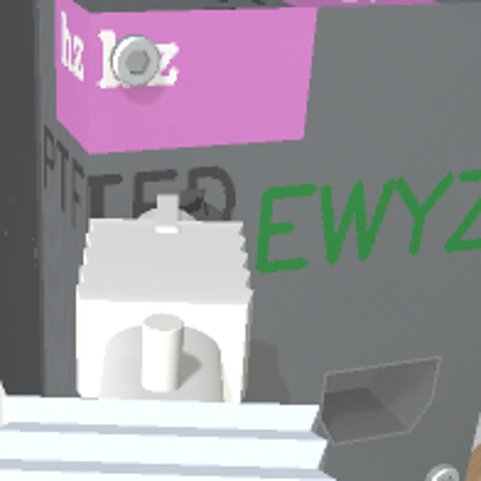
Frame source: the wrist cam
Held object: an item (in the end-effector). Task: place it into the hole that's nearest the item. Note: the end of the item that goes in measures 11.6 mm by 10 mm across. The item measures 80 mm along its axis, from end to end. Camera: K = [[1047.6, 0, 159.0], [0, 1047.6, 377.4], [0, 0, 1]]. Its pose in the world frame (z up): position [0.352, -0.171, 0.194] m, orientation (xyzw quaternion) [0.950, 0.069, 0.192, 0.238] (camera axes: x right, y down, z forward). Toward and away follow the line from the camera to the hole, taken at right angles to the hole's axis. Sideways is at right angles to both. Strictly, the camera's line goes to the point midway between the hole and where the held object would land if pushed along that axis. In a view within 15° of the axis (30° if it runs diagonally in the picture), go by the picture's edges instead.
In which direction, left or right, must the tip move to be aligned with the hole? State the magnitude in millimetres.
2.6 mm right
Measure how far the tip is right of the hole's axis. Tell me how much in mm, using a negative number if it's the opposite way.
-2.6
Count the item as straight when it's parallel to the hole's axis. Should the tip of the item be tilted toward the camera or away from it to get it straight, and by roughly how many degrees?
Toward the camera, 14°
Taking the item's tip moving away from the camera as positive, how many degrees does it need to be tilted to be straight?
-14°
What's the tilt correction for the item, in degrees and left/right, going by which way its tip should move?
15° left
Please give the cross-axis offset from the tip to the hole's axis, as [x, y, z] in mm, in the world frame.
[5.3, -0.7, 0.0]
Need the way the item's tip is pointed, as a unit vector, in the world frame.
[0.34, 0.07, -0.94]
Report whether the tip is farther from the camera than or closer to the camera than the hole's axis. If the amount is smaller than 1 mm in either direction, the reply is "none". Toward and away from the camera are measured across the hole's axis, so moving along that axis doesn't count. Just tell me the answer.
Closer
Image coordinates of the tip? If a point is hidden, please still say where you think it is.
(165, 241)
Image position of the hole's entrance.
(190, 238)
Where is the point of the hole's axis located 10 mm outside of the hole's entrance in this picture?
(217, 267)
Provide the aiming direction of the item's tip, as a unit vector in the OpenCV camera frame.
[0.02, -0.50, 0.87]
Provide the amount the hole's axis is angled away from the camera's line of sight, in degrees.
31
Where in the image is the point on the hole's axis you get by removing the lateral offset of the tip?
(201, 250)
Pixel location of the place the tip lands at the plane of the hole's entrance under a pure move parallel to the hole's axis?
(155, 230)
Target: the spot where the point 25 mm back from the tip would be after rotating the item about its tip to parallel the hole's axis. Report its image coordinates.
(241, 325)
